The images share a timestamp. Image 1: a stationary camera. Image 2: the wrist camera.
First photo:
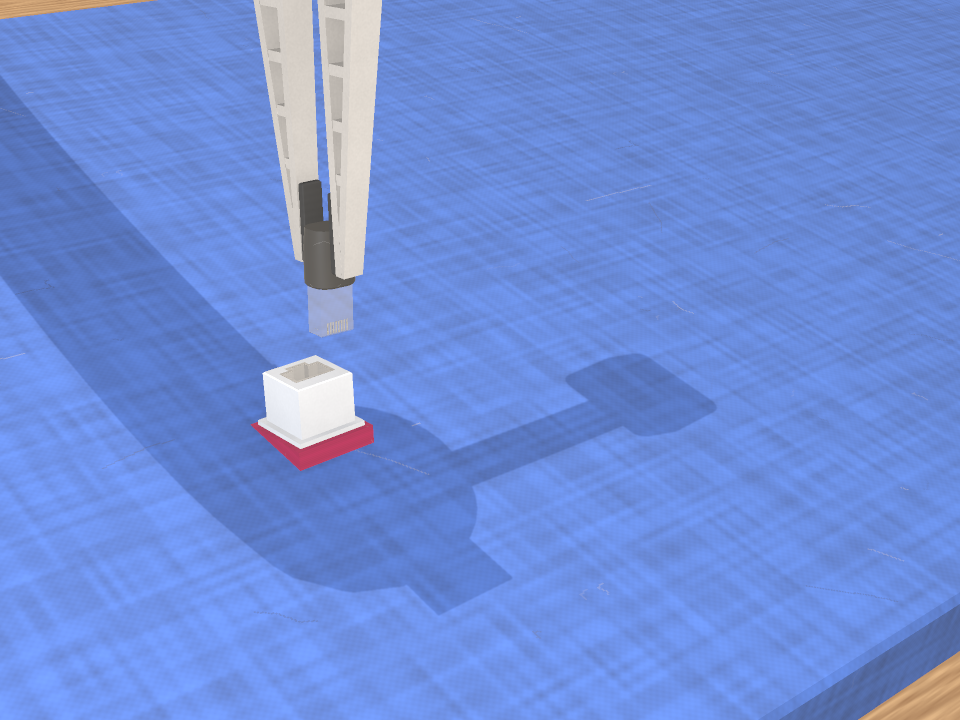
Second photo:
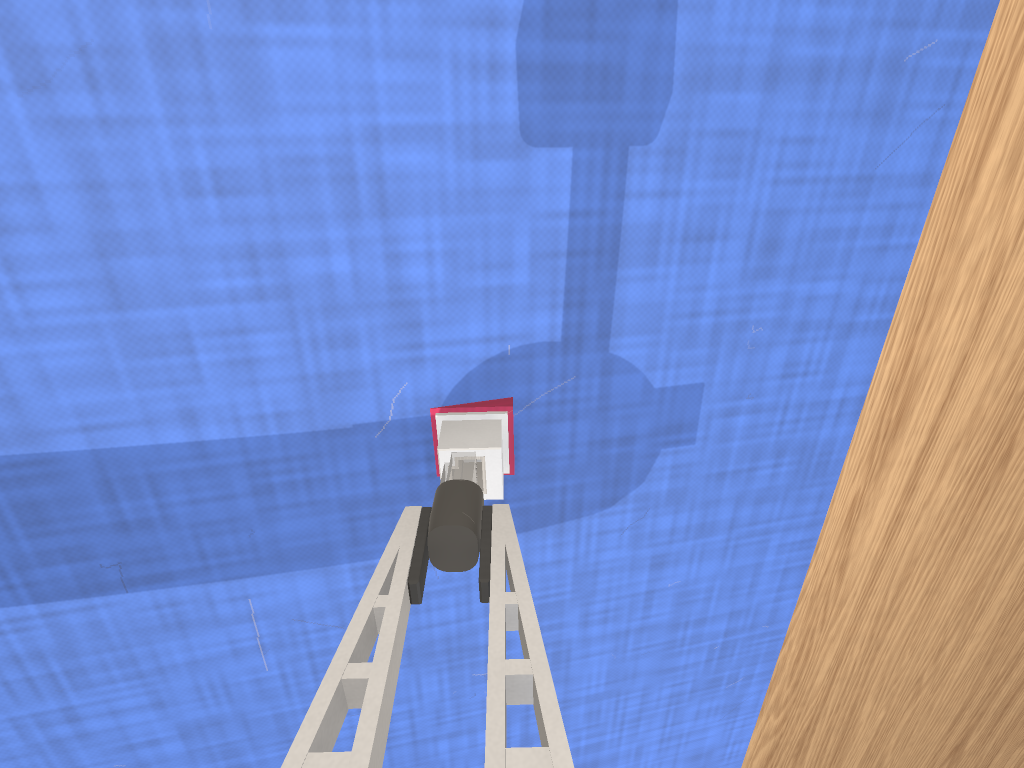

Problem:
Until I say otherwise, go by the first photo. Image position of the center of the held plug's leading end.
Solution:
(331, 331)

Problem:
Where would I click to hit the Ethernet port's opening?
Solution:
(307, 371)

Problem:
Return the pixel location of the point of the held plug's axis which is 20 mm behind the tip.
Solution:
(329, 266)

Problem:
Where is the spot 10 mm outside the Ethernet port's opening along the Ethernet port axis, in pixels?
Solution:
(304, 341)

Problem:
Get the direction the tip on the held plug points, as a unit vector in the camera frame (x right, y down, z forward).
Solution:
[-0.01, 0.94, 0.34]

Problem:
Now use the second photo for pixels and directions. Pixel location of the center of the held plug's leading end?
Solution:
(465, 469)

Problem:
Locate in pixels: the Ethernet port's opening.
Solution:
(471, 475)

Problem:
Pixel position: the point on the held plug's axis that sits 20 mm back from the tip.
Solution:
(458, 514)

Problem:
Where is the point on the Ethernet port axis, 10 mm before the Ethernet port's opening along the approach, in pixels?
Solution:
(469, 497)

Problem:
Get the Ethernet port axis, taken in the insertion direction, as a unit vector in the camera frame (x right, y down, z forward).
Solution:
[-0.01, -0.48, 0.88]

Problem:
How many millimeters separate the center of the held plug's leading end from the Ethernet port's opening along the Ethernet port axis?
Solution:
10.2 mm

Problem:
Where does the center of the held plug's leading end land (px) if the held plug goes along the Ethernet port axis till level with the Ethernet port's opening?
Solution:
(467, 448)

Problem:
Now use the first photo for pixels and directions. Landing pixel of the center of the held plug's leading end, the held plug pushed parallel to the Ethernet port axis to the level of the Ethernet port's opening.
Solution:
(333, 362)

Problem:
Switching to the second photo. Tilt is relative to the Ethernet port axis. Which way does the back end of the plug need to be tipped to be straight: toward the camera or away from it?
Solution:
The back end needs to be tipped away from the camera.

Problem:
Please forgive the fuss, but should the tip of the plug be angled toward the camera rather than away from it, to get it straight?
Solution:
Yes

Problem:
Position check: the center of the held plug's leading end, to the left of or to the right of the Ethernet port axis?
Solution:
Left

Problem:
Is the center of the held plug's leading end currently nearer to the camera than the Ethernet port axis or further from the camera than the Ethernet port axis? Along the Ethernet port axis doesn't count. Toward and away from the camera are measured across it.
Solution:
Nearer

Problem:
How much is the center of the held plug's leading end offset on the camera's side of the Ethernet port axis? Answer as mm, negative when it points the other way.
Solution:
9.9

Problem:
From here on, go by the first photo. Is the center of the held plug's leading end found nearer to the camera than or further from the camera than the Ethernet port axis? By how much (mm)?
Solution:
6.0 mm further

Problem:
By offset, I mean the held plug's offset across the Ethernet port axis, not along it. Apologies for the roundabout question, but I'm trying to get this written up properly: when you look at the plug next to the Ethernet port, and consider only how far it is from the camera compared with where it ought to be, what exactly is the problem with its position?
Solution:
It's too far from the camera
